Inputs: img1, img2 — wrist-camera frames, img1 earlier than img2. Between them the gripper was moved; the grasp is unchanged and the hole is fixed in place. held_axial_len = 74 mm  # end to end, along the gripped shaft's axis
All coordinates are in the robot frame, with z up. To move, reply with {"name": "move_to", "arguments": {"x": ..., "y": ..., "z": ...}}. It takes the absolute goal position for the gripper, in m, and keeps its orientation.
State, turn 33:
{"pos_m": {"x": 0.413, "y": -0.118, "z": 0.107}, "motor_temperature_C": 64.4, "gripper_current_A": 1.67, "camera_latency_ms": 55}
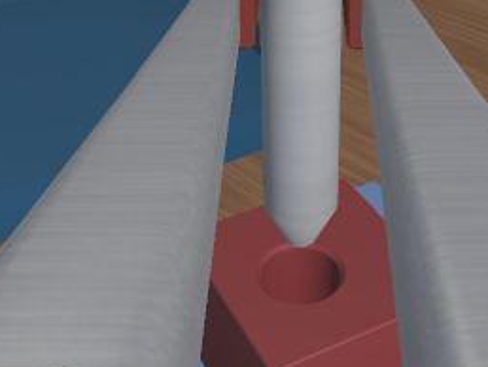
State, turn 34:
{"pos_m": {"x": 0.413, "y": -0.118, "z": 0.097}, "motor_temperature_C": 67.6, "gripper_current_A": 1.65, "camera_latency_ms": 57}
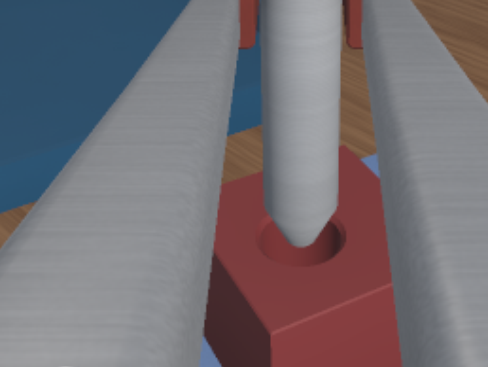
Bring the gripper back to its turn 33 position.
{"name": "move_to", "arguments": {"x": 0.413, "y": -0.118, "z": 0.107}}

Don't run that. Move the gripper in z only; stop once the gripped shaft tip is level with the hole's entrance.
{"name": "move_to", "arguments": {"x": 0.413, "y": -0.118, "z": 0.097}}

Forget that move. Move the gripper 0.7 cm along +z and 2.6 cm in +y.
{"name": "move_to", "arguments": {"x": 0.413, "y": -0.092, "z": 0.104}}
